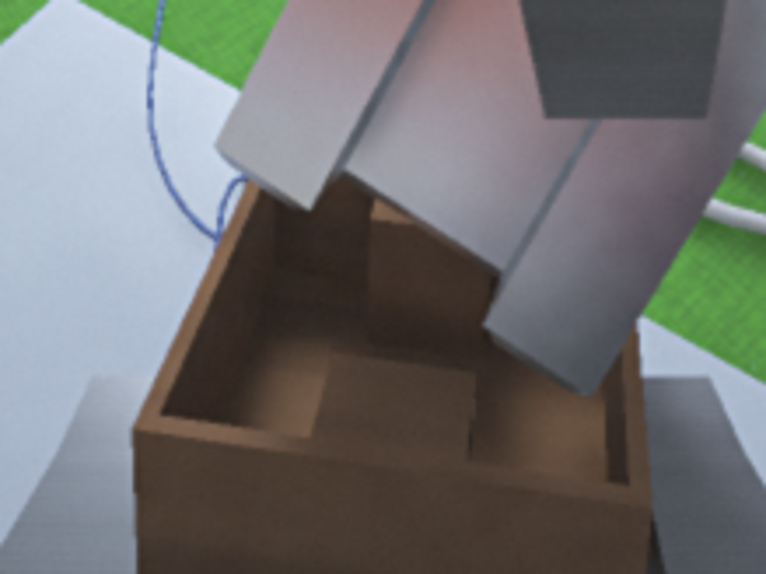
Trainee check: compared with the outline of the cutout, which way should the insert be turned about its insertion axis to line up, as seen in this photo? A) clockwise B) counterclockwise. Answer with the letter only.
B
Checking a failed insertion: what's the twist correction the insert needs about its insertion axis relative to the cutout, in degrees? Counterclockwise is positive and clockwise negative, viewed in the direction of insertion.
10°
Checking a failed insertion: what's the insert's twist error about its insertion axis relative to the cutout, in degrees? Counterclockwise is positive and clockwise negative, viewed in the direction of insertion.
-10°
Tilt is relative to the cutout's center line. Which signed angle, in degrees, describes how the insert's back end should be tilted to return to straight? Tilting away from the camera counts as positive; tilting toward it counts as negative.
-7°
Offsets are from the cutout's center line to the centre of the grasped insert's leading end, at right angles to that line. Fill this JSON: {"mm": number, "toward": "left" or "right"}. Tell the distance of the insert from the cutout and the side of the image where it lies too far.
{"mm": 0.9, "toward": "right"}
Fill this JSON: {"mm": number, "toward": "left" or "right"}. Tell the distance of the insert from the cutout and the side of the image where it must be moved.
{"mm": 0.9, "toward": "left"}
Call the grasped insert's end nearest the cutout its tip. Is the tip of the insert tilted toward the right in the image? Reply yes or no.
no
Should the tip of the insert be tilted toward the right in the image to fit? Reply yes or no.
yes
